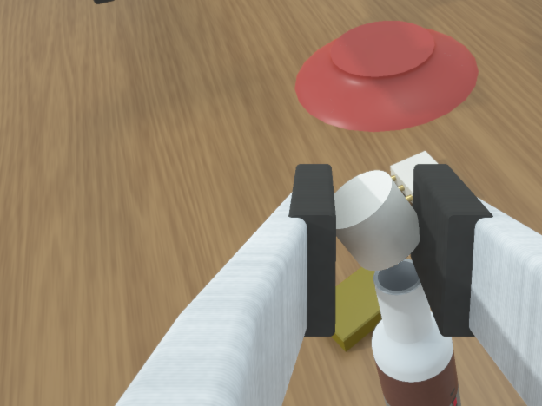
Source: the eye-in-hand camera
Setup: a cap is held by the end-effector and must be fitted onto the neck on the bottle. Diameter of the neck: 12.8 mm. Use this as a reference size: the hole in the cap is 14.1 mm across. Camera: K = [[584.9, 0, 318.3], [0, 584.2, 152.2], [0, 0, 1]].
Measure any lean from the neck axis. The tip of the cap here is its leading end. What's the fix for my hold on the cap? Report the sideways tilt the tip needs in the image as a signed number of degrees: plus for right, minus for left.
-22°
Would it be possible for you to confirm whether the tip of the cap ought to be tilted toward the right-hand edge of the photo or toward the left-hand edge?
It ought to be tilted toward the left-hand edge.
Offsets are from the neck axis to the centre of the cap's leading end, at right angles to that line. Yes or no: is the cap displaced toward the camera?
No
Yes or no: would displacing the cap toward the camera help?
Yes
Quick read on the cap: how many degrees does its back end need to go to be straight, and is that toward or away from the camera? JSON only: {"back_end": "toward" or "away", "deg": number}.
{"back_end": "toward", "deg": 2}
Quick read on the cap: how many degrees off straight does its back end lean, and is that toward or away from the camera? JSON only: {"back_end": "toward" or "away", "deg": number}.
{"back_end": "away", "deg": 2}
